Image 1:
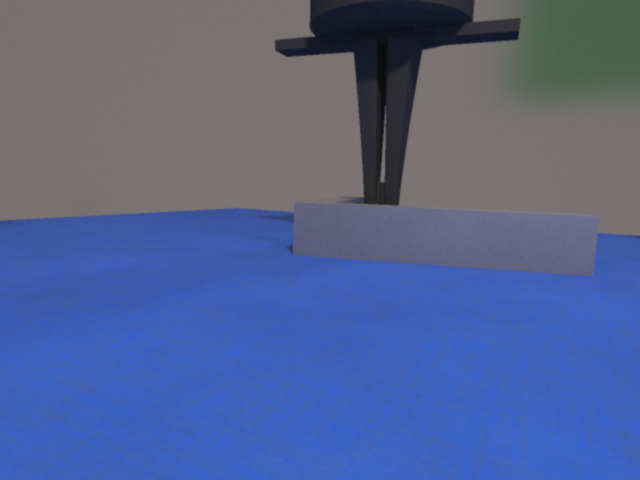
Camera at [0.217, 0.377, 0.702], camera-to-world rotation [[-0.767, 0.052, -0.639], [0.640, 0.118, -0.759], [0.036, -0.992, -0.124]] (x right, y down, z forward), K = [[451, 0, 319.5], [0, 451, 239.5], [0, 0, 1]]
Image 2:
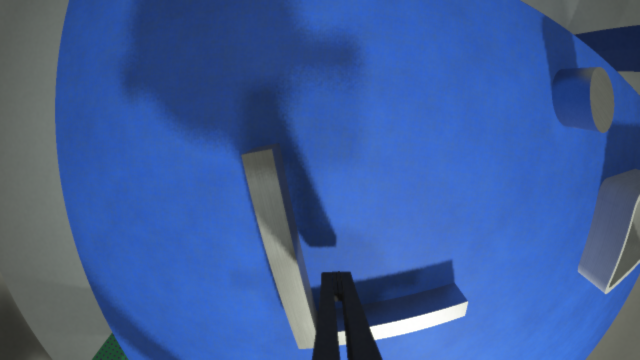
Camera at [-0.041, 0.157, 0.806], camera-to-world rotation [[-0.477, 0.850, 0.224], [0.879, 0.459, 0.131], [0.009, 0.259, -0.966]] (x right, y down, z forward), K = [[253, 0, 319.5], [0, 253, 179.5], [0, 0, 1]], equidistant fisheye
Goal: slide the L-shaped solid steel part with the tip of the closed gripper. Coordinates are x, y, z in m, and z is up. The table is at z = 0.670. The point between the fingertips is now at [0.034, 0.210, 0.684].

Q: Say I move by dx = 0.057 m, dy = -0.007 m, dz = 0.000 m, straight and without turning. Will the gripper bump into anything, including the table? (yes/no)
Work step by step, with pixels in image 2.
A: Path of the gripper's tip: [335, 275] to [284, 327]
Height above the table: 0.014 m to 0.014 m
After 0.013 m, a finger hits the L-shaped solid steel part at [307, 304].
Answer: yes

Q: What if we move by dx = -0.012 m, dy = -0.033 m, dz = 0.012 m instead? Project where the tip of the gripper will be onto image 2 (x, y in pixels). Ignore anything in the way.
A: [291, 247]

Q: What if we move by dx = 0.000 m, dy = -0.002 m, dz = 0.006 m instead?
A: [333, 280]
